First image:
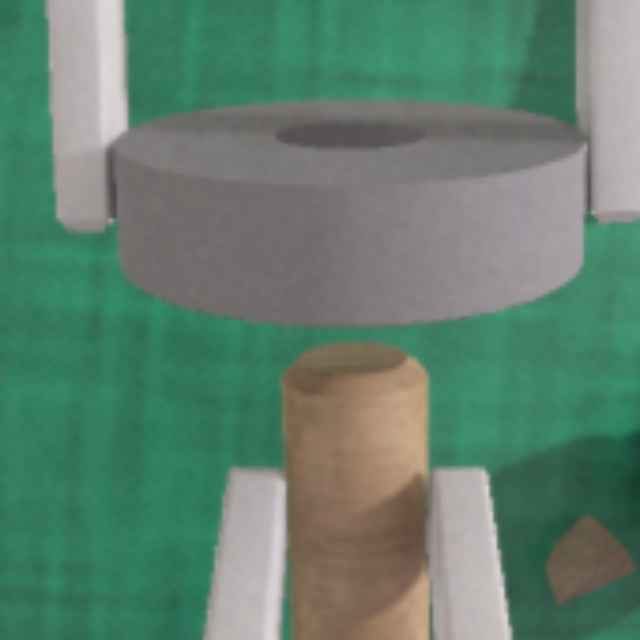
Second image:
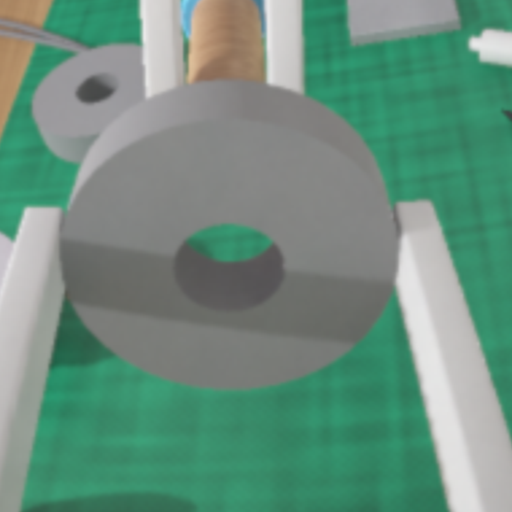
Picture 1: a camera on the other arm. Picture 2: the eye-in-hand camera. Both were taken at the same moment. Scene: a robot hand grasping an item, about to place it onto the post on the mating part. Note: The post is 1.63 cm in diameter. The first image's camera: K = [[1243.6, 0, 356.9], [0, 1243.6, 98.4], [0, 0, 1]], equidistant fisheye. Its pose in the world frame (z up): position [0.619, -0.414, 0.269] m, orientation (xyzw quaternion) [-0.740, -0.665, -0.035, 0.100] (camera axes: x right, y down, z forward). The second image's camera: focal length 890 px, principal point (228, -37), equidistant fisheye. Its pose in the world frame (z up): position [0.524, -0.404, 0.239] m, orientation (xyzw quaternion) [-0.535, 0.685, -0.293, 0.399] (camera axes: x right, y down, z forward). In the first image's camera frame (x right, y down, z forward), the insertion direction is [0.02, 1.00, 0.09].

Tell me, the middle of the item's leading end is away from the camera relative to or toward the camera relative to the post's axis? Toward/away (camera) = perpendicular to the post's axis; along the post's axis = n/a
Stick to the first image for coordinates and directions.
Away
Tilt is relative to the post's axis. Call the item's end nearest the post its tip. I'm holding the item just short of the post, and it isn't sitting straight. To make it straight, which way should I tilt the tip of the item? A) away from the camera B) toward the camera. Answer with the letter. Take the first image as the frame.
B
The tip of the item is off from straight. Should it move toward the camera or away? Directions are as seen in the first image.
toward
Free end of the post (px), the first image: (353, 357)
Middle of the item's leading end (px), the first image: (351, 253)
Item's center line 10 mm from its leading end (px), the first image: (350, 165)
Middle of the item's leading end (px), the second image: (229, 220)
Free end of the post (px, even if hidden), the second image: (228, 171)
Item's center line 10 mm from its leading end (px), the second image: (229, 256)
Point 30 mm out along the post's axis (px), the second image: (230, 285)
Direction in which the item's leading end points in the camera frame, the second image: [0.01, -0.29, 0.96]
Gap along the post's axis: 11.6 mm
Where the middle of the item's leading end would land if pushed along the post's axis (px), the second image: (229, 180)
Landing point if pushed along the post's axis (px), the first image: (353, 352)
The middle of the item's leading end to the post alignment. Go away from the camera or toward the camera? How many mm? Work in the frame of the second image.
Toward, 2.0 mm
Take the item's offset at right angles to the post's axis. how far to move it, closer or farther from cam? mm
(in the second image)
closer, 2.0 mm
